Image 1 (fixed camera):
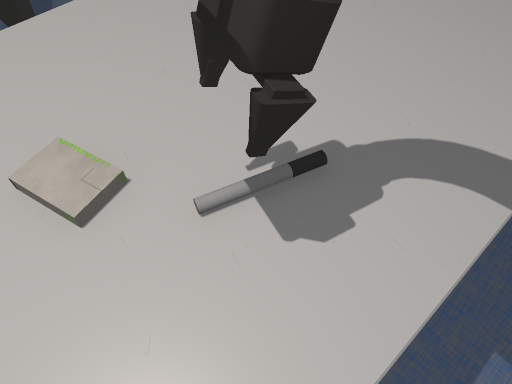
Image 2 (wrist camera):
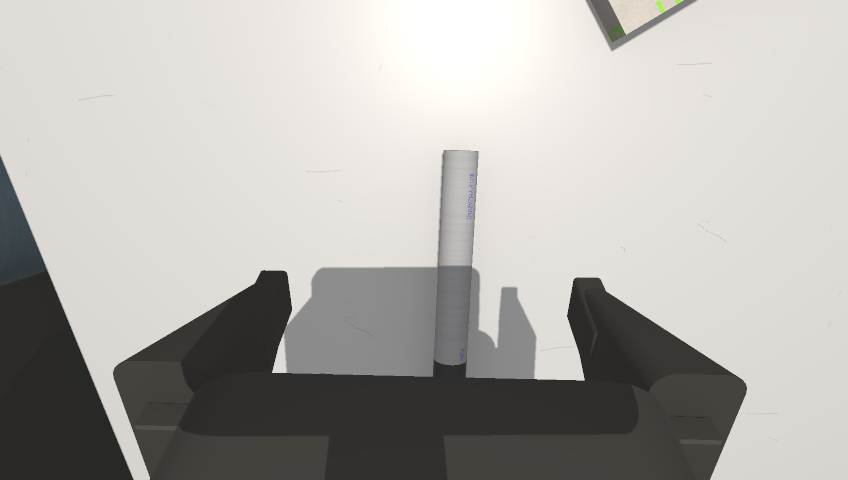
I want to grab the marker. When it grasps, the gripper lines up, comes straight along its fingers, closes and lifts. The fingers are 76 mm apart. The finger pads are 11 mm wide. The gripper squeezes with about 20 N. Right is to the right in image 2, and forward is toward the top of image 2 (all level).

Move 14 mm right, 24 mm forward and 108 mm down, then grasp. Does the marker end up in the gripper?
Yes.

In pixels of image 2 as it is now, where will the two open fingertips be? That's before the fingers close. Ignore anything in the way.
(378, 177) and (545, 180)

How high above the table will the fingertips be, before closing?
9 mm

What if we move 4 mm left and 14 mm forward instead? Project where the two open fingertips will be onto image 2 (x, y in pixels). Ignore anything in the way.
(271, 240) and (555, 246)

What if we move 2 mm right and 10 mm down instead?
(307, 281) and (570, 287)

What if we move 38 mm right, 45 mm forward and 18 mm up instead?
(427, 118) and (766, 125)

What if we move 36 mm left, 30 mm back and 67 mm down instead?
(245, 319) and (434, 323)
